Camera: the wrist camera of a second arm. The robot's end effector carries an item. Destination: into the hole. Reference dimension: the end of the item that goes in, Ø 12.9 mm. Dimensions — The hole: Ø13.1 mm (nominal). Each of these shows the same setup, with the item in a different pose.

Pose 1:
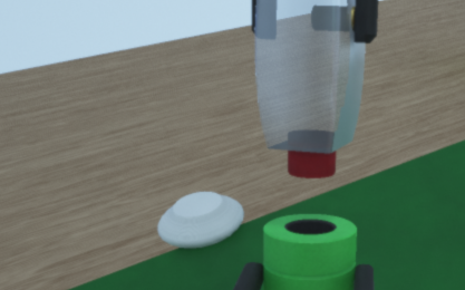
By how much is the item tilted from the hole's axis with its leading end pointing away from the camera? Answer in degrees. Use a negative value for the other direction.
0

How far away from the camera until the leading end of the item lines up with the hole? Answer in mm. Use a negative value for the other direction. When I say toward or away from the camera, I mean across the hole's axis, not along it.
0.0

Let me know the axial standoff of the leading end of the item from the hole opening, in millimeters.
15.0 mm

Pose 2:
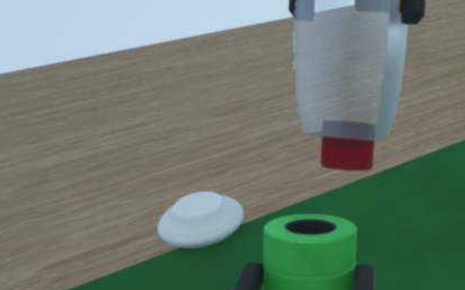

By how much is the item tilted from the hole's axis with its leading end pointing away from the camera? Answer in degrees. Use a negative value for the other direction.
-4

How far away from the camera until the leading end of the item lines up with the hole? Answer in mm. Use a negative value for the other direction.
13.0

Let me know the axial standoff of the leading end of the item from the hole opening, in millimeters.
19.6 mm

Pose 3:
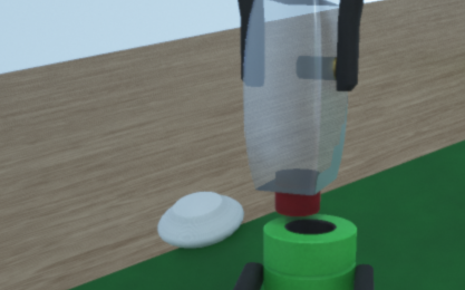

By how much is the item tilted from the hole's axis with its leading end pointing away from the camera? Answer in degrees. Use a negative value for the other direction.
0

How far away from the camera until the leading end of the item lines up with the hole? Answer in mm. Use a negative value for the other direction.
-8.2

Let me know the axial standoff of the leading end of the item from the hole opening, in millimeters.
2.2 mm

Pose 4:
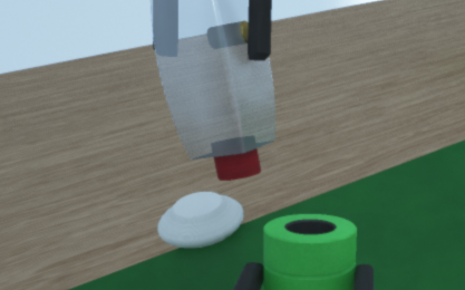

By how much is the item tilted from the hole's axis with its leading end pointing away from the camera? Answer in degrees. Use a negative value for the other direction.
-4

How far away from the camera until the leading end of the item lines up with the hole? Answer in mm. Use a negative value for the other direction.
-19.5

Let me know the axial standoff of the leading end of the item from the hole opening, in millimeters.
9.9 mm

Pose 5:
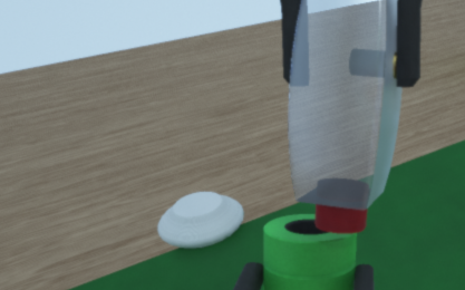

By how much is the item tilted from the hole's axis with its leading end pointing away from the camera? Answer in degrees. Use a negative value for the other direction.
-1

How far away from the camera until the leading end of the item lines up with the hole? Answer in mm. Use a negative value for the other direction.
13.6

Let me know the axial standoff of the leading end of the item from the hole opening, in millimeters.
4.5 mm

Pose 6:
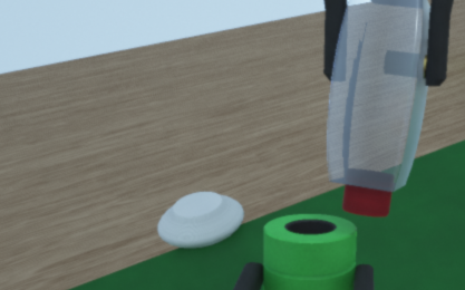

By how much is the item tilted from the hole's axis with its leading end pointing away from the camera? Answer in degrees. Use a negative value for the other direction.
-7

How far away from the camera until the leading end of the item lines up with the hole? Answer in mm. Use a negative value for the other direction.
2.3

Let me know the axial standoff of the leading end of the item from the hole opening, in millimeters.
5.1 mm

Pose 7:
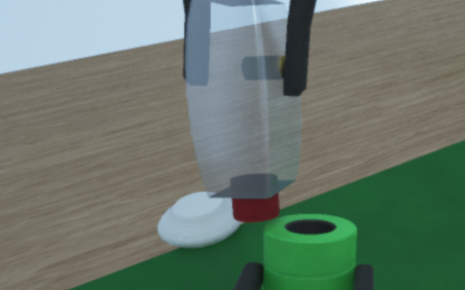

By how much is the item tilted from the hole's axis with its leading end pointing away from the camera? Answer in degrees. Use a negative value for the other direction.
-2

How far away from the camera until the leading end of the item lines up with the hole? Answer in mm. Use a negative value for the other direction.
-5.2

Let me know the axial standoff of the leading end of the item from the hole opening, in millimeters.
1.5 mm

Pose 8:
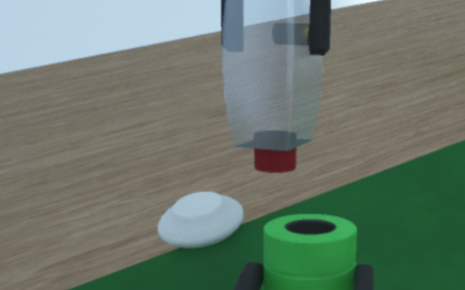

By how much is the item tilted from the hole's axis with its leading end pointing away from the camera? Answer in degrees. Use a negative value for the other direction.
0

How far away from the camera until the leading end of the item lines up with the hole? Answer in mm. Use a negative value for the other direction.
-23.2

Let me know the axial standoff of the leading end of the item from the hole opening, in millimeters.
11.4 mm
